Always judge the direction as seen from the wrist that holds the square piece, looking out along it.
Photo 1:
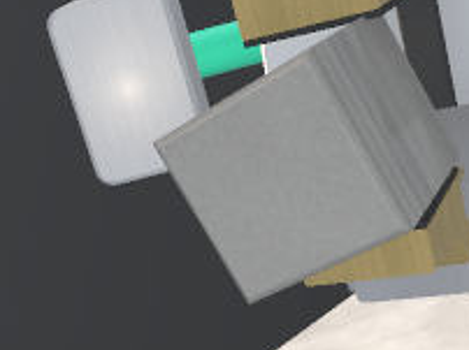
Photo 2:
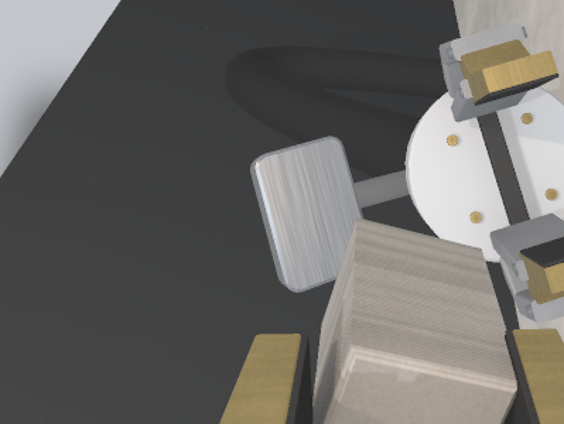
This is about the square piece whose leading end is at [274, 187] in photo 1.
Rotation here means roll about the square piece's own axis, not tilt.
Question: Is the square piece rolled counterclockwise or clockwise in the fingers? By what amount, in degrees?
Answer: 17 degrees clockwise

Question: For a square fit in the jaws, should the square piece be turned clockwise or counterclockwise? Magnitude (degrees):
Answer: 17 degrees counterclockwise

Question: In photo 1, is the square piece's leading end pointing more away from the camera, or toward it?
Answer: toward
